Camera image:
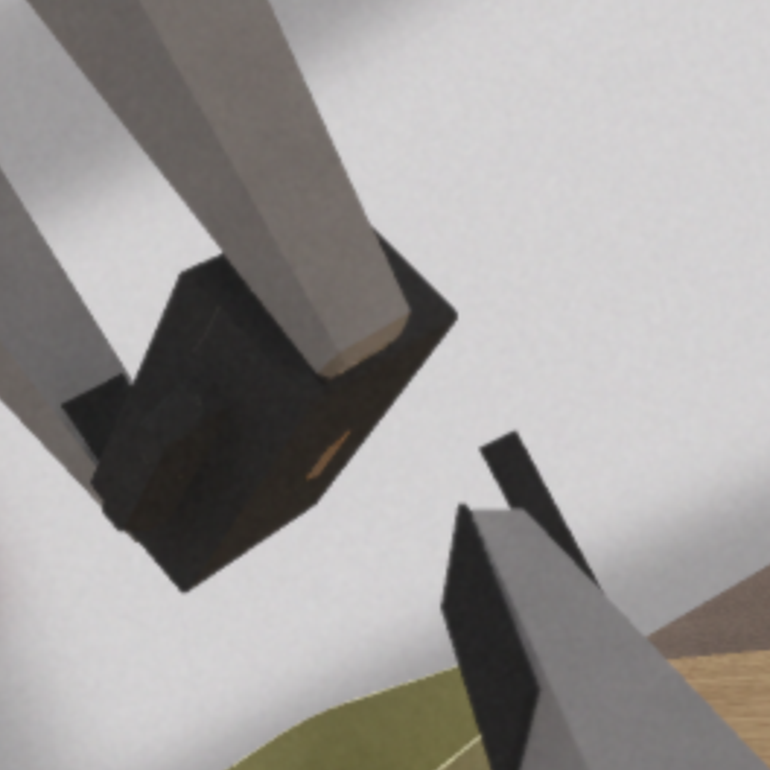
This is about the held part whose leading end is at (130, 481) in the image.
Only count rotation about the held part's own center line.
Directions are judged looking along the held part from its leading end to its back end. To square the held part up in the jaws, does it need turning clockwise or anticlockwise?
clockwise

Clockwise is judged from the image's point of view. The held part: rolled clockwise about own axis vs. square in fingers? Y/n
no

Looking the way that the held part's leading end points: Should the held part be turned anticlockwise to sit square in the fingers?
yes

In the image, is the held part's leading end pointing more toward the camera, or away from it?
toward
